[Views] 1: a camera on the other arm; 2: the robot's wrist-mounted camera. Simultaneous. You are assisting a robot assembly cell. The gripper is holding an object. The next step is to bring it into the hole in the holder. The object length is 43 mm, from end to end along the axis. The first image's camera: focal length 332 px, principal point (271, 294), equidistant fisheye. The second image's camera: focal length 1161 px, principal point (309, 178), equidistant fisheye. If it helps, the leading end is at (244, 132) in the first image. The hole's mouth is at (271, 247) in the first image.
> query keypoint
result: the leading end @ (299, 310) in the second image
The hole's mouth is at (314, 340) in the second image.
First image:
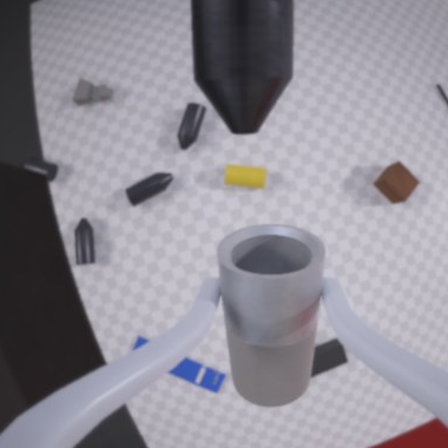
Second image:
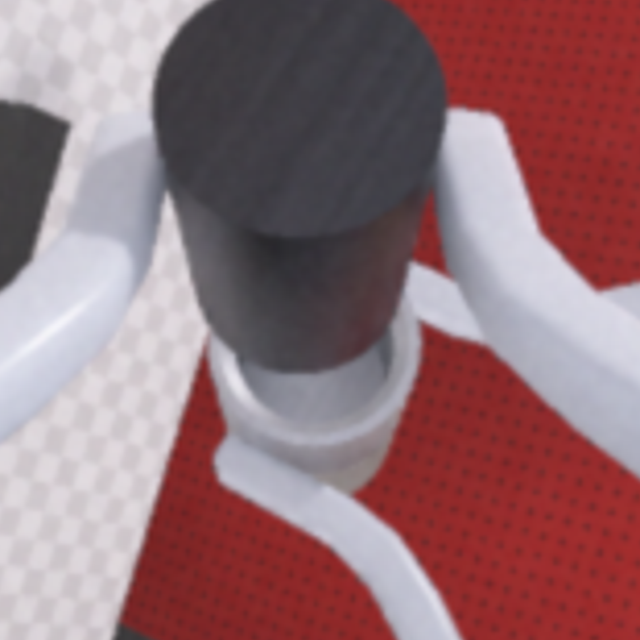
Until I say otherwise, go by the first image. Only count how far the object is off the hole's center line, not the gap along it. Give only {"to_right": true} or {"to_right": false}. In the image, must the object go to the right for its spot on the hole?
{"to_right": true}

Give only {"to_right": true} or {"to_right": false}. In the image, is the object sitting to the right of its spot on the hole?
{"to_right": false}

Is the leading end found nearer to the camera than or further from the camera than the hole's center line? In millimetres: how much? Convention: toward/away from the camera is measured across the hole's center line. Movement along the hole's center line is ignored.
Nearer, 0.8 mm

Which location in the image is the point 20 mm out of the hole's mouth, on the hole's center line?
(271, 164)

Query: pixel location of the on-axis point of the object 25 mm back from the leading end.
(242, 10)

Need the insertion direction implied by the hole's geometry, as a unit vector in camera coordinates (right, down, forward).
[0.00, 0.79, 0.61]

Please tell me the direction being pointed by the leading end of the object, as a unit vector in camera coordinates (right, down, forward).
[0.00, 0.79, 0.61]

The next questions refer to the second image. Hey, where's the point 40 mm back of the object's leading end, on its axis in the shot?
(299, 119)

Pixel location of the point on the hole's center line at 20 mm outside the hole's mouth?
(316, 286)

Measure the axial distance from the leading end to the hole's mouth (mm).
27.1 mm

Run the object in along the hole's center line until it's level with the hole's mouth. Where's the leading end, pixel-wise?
(299, 381)

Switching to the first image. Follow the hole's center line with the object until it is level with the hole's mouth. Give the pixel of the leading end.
(248, 249)
